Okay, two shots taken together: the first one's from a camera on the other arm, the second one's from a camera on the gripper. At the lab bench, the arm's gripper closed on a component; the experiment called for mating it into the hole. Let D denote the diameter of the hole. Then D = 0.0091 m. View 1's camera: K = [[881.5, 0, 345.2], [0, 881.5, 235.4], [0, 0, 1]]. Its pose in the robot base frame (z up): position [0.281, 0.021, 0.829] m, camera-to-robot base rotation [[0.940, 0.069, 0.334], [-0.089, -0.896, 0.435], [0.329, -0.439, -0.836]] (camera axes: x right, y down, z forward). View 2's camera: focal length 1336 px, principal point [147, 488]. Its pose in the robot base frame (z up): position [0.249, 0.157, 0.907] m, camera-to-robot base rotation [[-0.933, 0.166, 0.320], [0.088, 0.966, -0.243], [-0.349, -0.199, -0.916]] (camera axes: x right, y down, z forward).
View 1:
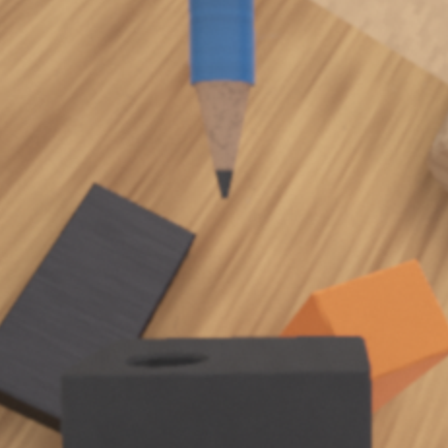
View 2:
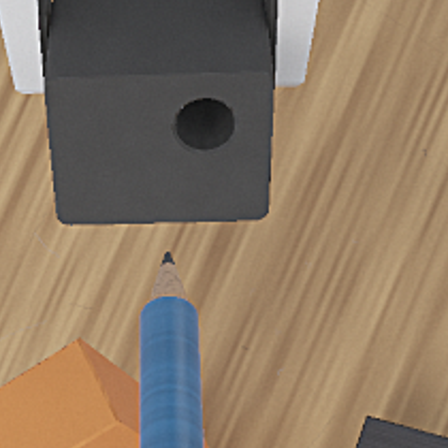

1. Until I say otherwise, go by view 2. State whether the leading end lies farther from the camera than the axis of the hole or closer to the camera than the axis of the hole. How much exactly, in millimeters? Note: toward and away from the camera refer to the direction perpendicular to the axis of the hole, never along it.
8.9 mm farther
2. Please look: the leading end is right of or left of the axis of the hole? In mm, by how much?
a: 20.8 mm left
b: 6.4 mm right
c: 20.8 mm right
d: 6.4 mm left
d
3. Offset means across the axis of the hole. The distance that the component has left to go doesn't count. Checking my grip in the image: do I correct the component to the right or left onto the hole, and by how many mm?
Right, 6.4 mm
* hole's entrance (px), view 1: [166, 359]
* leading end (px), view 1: [224, 198]
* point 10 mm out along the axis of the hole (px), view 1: [164, 275]
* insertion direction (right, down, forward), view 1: [0.01, 1.00, 0.03]
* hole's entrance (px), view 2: [205, 126]
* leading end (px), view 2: [167, 253]
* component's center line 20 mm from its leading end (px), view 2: [169, 344]
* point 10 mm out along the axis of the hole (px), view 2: [207, 164]
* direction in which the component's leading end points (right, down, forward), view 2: [0.00, -0.75, 0.66]
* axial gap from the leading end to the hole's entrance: 19.1 mm
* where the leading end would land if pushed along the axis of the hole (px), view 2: [166, 177]
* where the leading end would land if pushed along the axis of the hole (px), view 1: [227, 346]
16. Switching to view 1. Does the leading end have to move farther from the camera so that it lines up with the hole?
no
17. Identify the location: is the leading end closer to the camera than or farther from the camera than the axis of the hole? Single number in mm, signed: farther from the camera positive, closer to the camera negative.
8.0
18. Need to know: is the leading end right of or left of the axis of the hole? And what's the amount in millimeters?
7.5 mm right
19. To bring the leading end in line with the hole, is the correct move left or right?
left
